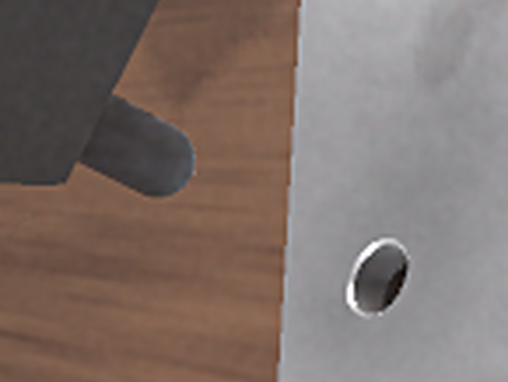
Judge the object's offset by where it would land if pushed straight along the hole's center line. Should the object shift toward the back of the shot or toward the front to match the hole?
Toward the back

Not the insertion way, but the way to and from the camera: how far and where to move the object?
1.7 mm farther from the camera

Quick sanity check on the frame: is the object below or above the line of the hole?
Above

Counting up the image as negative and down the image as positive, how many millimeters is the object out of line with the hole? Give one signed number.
-0.9 mm
